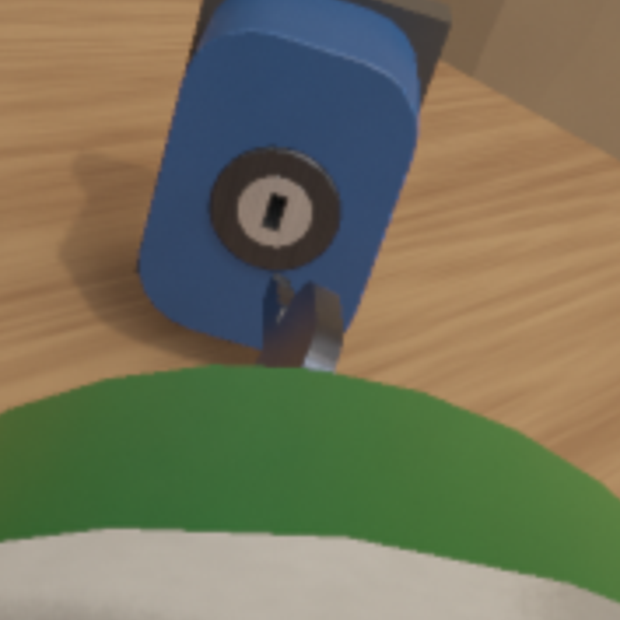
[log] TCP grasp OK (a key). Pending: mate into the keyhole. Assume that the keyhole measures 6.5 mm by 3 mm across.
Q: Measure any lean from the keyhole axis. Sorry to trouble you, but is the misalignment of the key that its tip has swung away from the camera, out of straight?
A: Yes

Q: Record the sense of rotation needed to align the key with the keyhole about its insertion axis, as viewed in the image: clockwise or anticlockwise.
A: anticlockwise

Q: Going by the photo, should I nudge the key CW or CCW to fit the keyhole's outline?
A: Nudge it 12° CCW.

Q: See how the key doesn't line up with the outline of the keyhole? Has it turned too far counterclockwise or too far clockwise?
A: clockwise

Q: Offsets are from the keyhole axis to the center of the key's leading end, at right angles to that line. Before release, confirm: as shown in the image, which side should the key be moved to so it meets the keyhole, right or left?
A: Left

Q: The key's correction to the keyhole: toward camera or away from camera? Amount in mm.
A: Toward camera, 1.1 mm.

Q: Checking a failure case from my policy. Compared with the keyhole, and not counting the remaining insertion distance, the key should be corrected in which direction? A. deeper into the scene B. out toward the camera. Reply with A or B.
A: B

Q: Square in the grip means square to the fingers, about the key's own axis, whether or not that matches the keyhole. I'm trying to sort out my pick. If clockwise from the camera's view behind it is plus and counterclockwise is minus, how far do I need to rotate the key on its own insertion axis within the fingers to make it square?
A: -11°

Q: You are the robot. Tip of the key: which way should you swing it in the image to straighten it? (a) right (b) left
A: a
